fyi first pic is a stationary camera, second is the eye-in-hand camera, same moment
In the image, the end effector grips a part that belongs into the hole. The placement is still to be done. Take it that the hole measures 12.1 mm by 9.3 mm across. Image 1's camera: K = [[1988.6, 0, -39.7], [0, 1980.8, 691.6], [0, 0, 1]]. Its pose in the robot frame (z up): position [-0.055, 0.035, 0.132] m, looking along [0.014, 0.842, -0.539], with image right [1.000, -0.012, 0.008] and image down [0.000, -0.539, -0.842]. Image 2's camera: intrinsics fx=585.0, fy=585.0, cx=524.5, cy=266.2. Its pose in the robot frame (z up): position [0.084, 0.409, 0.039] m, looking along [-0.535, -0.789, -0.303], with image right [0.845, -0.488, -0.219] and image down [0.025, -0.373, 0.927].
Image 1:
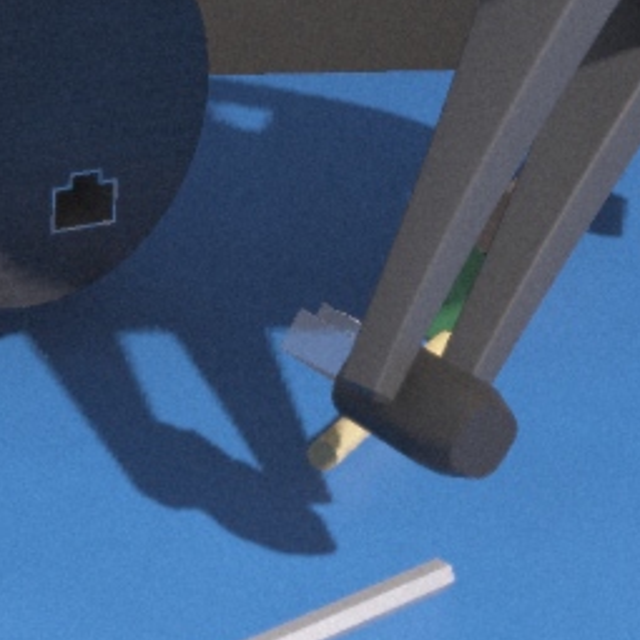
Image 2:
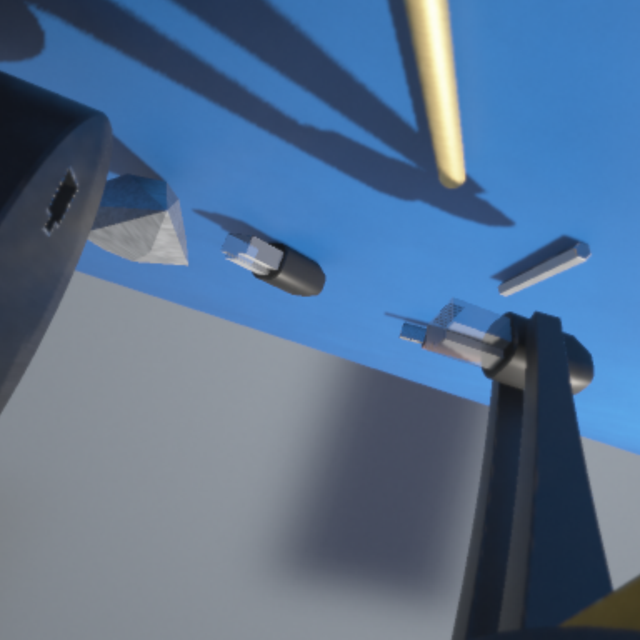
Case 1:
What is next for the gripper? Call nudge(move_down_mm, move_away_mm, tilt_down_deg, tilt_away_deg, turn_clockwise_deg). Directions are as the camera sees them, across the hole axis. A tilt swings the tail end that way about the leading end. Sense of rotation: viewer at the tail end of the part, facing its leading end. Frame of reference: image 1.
nudge(-0.1, -0.1, -1, 1, -31)
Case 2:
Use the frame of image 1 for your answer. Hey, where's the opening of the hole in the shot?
x=84, y=205
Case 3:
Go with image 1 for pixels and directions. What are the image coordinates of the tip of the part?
x=314, y=340
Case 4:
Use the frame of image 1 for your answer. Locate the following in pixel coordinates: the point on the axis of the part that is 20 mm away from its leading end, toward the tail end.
x=395, y=389
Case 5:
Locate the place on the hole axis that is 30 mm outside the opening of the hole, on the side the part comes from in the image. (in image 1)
x=177, y=259
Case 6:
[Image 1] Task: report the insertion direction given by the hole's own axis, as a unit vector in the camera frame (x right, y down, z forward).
[-0.46, -0.48, 0.74]
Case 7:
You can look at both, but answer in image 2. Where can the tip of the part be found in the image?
x=438, y=323
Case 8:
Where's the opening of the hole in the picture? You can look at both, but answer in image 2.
x=63, y=198
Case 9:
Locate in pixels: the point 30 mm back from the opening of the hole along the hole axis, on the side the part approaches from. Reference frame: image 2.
x=256, y=262
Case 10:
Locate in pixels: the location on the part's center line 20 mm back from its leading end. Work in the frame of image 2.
x=514, y=350
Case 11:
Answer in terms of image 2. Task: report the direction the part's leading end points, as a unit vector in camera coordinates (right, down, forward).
[-0.80, -0.35, -0.48]
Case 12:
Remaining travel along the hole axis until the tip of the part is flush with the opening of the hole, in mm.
68 mm
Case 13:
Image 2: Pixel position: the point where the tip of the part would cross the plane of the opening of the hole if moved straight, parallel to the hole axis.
x=63, y=197
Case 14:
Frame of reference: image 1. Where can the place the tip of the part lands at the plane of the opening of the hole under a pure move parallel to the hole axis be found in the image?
x=84, y=206
